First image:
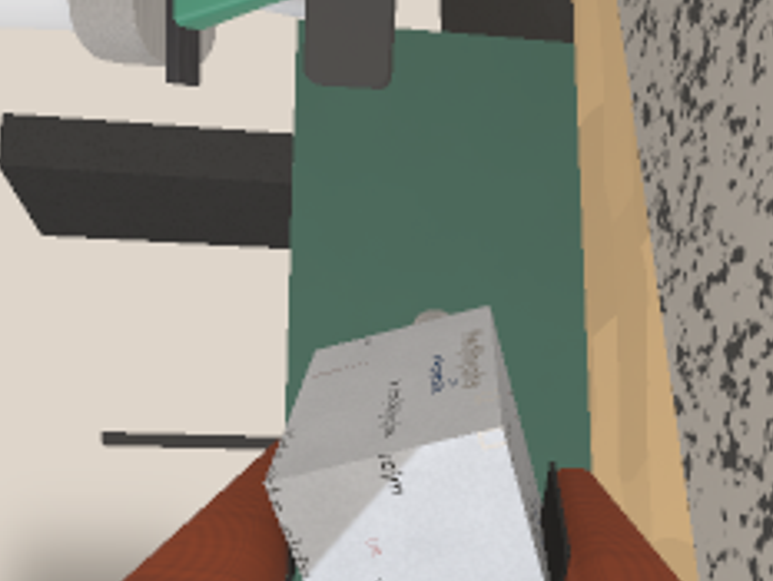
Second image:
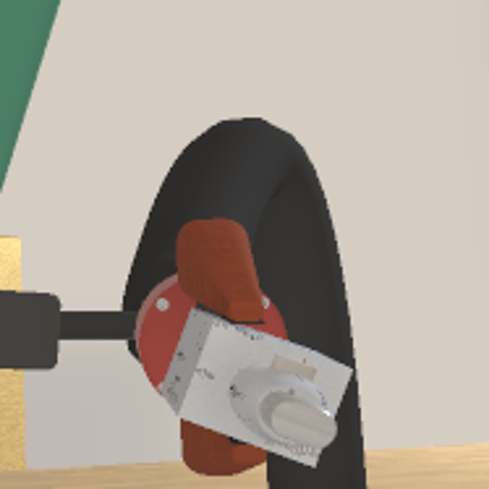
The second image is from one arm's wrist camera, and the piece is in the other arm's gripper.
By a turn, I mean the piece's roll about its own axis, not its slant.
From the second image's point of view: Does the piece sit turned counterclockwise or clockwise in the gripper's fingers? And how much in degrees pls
clockwise, 21°

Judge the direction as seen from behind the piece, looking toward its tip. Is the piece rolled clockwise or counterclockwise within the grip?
counterclockwise

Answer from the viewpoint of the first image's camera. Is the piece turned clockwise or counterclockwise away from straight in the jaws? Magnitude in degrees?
counterclockwise, 21°
